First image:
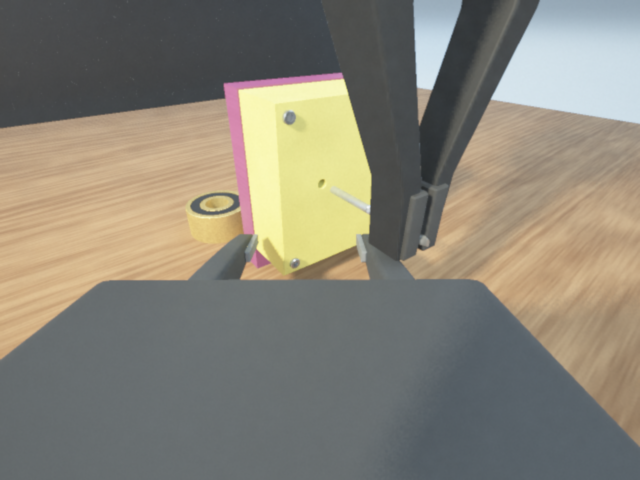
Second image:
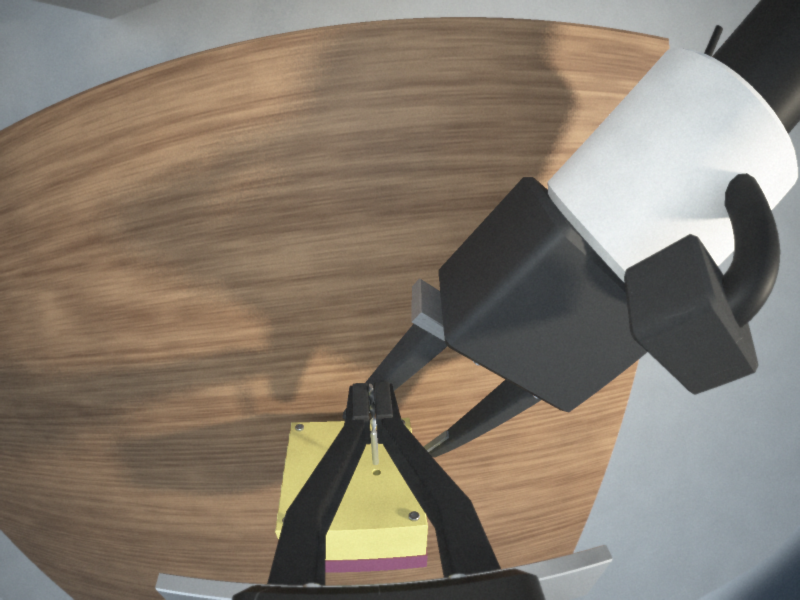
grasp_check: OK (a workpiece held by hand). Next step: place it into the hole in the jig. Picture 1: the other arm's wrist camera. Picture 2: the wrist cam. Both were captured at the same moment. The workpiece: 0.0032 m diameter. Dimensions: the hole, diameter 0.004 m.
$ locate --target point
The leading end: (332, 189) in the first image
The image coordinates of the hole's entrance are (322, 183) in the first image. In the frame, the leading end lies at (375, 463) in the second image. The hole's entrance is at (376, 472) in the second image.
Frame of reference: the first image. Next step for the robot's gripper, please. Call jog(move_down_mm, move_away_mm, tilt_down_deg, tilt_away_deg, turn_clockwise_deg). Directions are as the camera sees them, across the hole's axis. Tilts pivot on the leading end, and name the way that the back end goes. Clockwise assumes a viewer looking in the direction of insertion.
jog(0.2, 0.0, 0, 0, 0)
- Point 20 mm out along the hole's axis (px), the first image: (353, 201)
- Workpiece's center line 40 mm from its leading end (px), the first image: (407, 231)
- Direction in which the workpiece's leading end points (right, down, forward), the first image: [-0.59, -0.45, 0.68]
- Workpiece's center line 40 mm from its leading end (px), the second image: (371, 400)
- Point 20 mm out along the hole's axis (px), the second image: (374, 444)
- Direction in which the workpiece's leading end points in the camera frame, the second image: [0.01, 0.90, 0.44]
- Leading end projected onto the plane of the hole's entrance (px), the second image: (376, 472)
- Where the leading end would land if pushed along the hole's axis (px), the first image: (322, 183)
